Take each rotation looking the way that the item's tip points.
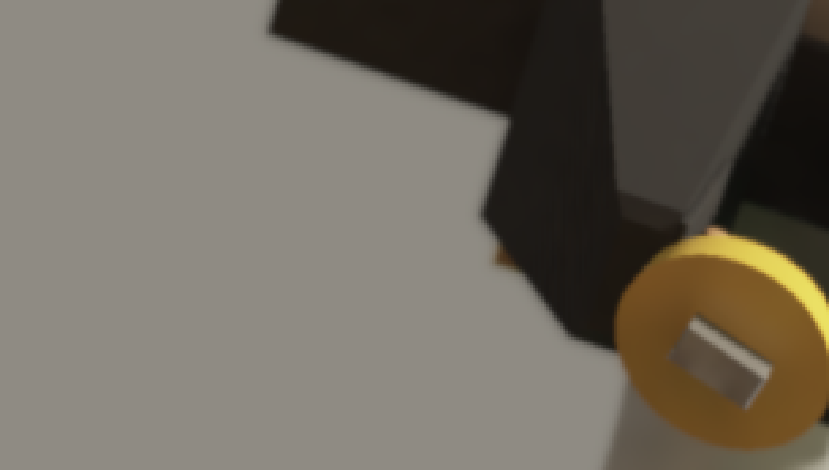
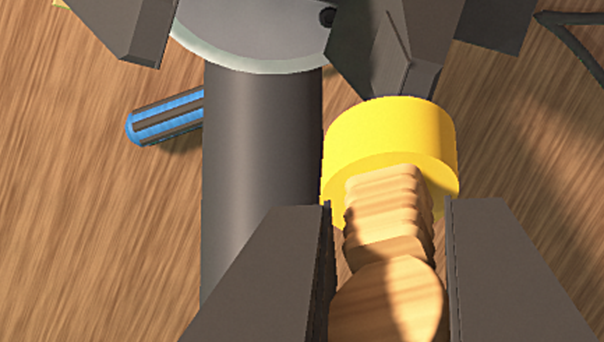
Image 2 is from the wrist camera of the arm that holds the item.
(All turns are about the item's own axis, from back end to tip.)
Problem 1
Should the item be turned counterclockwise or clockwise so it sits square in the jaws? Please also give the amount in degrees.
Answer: Clockwise, 15 degrees
